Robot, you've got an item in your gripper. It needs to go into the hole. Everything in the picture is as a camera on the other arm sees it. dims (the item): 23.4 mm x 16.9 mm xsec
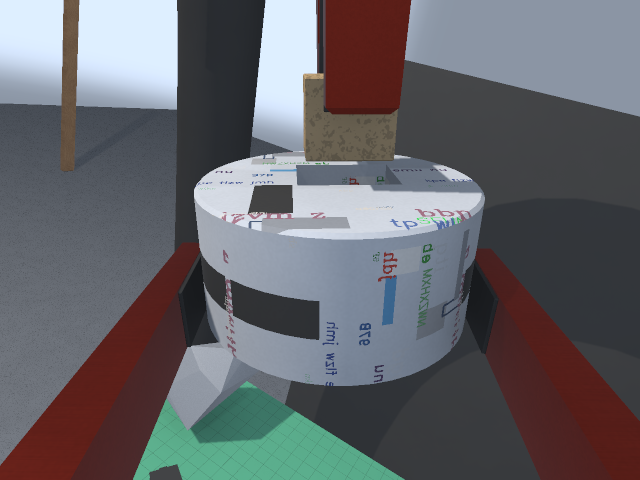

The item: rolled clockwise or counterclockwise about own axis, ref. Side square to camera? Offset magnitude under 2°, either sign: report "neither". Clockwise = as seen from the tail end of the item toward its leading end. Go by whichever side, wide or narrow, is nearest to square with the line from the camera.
counterclockwise
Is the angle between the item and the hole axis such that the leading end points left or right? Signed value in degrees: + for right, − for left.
0
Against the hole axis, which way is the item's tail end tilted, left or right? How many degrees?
0°
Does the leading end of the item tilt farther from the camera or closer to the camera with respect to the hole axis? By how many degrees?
0°
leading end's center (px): x=346, y=154
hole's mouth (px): x=345, y=174
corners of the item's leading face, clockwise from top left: x=303, y=148, x=381, y=147, x=393, y=161, x=305, y=162
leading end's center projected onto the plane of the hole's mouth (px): x=345, y=174
